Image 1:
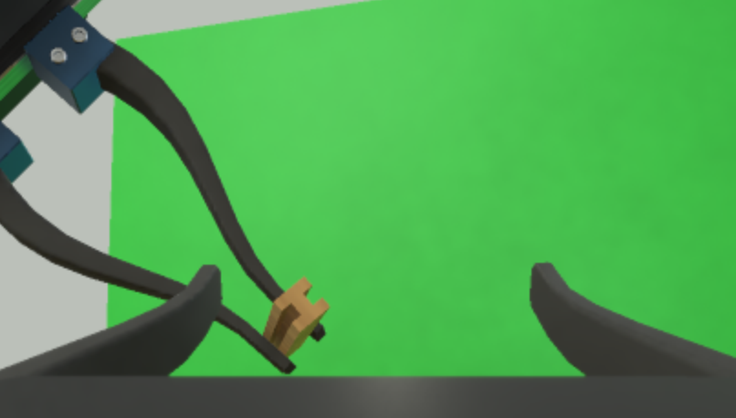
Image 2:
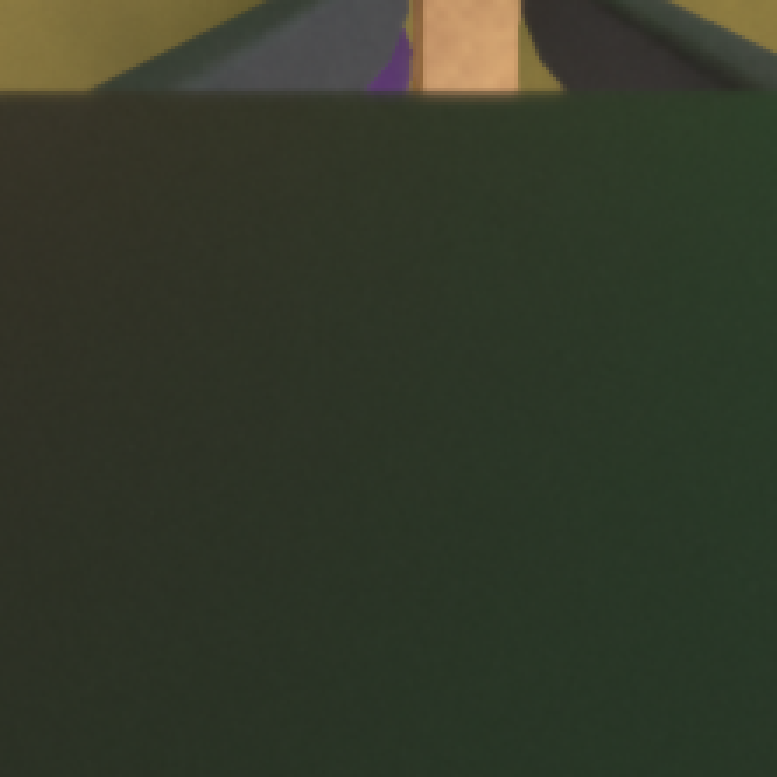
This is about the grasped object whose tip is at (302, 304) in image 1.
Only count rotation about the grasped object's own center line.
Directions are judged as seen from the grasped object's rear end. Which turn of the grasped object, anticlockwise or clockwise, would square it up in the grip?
Clockwise

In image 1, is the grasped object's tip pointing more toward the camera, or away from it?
Toward
